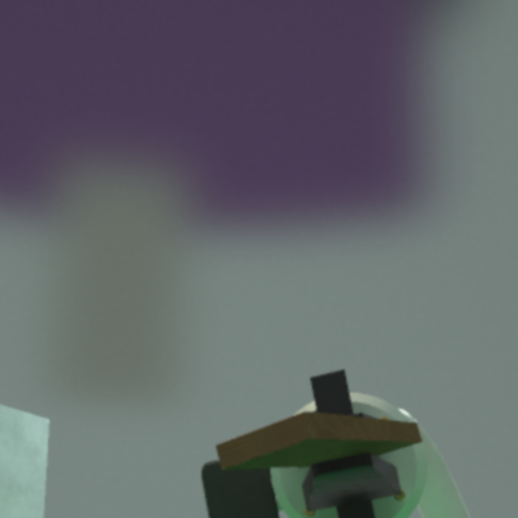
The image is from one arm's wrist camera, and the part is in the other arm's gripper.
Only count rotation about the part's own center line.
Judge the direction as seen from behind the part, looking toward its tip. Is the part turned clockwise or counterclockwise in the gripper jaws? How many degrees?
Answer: Clockwise, 5°
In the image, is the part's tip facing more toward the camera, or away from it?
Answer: Toward
